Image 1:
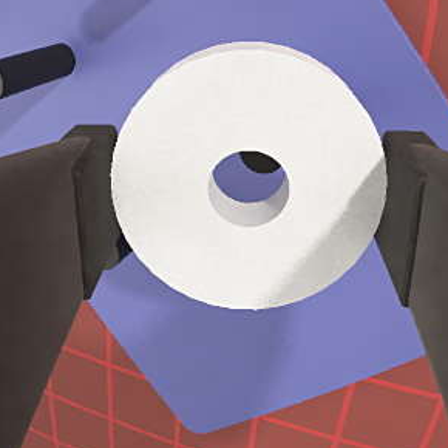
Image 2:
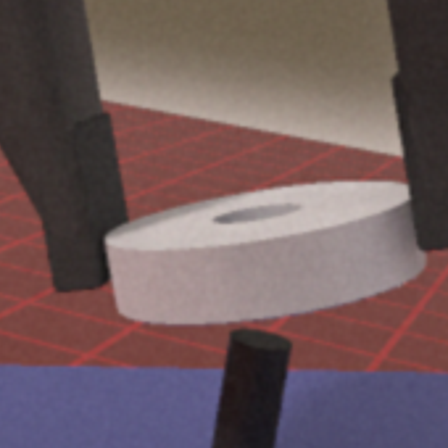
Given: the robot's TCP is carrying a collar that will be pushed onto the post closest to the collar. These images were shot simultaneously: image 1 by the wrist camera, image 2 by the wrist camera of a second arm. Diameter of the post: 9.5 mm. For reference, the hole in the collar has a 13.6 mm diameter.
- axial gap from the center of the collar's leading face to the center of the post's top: 8 mm
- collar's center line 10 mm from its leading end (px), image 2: [257, 219]
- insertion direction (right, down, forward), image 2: [-0.13, 0.98, 0.18]
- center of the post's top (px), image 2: [260, 338]
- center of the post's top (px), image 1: [262, 150]
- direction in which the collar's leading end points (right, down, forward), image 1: [0.03, -0.35, 0.94]
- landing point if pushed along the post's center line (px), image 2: [260, 337]
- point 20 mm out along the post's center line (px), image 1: [224, 185]
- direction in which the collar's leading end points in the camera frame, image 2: [0.18, 0.98, 0.09]
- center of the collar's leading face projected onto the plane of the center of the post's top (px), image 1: [263, 154]
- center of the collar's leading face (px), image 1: [249, 168]
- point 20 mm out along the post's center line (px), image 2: [282, 210]
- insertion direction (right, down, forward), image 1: [0.35, -0.34, 0.87]

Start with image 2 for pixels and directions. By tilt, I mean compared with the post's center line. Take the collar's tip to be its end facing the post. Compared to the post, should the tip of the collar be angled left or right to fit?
Left.
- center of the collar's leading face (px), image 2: [268, 283]
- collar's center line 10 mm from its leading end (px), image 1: [248, 187]
